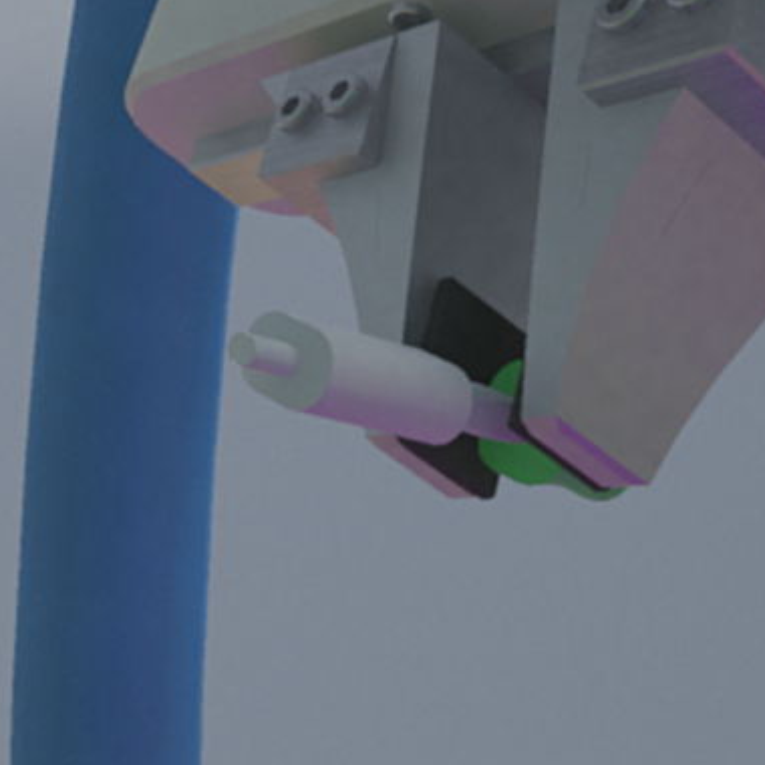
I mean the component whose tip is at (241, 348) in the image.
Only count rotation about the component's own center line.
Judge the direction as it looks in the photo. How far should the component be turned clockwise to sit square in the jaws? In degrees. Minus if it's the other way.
-26

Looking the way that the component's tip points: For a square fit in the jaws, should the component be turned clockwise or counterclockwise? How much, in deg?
26° clockwise

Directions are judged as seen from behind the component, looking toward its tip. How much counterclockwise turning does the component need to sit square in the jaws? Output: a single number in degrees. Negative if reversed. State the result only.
-26

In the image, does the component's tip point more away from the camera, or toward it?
Toward
